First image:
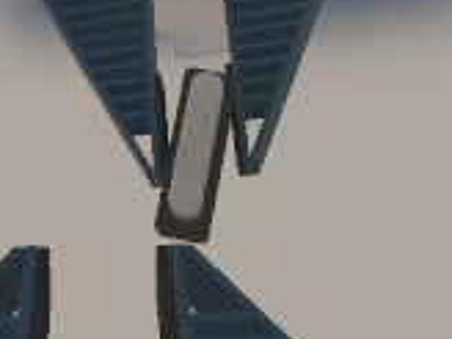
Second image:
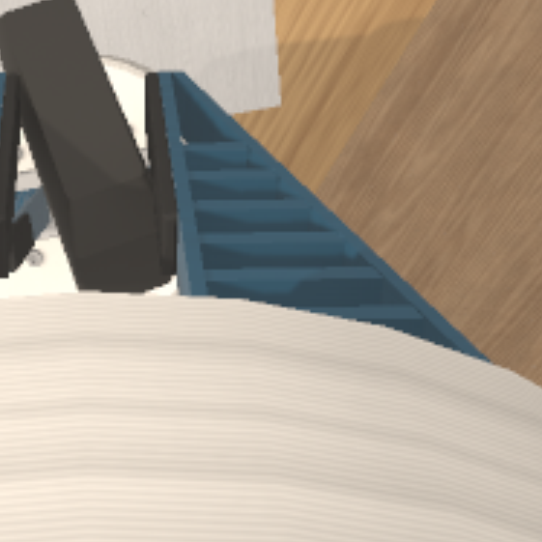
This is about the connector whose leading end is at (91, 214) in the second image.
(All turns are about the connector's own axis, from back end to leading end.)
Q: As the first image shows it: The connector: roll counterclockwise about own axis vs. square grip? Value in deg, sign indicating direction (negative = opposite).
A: -18
